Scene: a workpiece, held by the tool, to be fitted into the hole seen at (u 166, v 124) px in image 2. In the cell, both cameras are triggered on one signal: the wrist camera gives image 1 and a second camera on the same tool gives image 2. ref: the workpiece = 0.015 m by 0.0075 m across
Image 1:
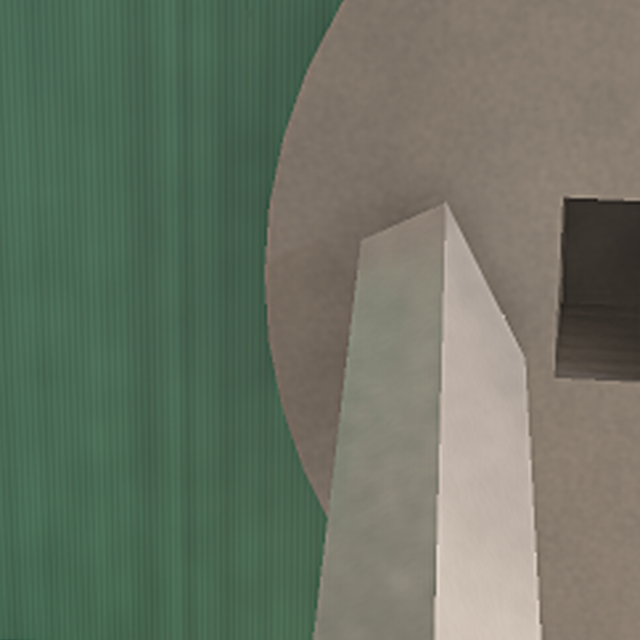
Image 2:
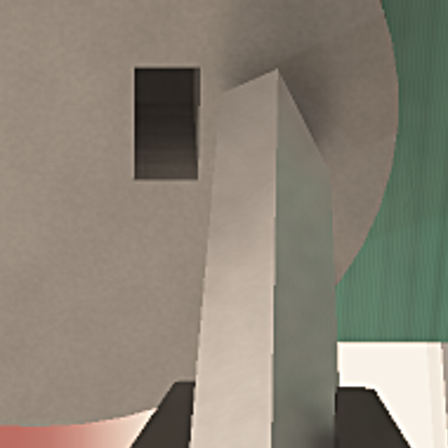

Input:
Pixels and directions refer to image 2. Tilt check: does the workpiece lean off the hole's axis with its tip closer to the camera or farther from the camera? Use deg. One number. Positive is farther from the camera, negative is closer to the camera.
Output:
5

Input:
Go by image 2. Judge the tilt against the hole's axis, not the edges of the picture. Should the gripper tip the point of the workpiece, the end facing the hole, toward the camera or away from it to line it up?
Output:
Toward the camera

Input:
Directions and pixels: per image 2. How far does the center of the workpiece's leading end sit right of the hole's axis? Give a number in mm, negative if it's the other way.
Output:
13

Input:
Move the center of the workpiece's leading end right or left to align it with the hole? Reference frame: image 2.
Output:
Left

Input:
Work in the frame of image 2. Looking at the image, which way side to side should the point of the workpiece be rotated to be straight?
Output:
Left

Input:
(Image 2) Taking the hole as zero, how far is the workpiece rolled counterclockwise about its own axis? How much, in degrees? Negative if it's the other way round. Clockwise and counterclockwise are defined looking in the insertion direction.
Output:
27

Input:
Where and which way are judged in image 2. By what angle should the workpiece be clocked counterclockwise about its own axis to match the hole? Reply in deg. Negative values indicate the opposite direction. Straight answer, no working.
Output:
-27
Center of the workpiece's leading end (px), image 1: (444, 300)
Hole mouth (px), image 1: (607, 291)
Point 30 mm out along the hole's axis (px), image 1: (602, 418)
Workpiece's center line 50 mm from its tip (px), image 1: (436, 613)
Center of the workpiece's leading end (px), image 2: (275, 134)
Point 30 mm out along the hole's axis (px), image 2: (170, 252)
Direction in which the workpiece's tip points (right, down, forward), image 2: [0.03, -0.39, 0.92]
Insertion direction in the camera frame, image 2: [-0.04, -0.47, 0.88]
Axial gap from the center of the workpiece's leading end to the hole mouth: 3 mm
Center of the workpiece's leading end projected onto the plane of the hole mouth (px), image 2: (274, 121)
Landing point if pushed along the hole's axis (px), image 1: (447, 288)
